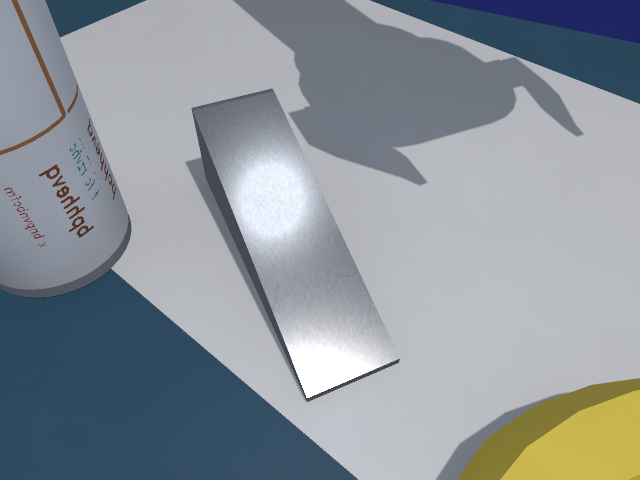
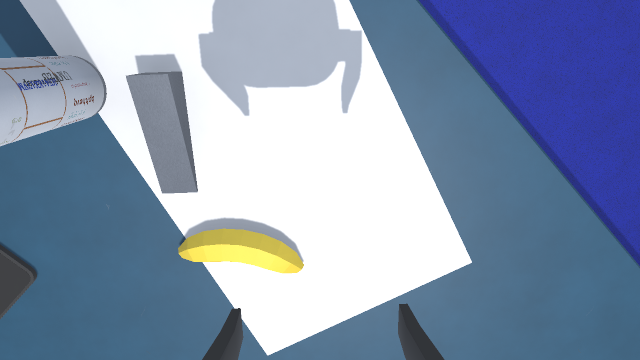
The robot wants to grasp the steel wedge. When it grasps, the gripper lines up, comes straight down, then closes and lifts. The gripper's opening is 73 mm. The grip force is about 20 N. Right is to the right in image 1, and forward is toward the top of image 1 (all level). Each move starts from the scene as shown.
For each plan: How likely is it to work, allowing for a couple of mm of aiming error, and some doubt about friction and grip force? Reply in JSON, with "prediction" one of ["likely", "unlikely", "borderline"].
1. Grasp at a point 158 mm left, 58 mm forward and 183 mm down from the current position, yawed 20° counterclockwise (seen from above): {"prediction": "unlikely"}
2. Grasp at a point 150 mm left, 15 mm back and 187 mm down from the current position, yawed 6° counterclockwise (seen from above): {"prediction": "borderline"}
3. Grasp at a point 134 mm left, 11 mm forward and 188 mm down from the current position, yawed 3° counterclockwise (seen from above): {"prediction": "likely"}
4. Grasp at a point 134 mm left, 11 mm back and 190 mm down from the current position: {"prediction": "likely"}
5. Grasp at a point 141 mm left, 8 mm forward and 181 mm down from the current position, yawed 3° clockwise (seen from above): {"prediction": "likely"}
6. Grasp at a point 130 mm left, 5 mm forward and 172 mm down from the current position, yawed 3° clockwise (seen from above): {"prediction": "unlikely"}
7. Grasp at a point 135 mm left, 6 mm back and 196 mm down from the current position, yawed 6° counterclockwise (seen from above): {"prediction": "likely"}
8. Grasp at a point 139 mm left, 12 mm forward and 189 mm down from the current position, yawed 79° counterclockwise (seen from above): {"prediction": "unlikely"}
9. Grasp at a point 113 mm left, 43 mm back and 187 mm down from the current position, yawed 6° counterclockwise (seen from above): {"prediction": "unlikely"}
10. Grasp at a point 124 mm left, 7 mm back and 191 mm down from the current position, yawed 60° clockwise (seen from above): {"prediction": "unlikely"}
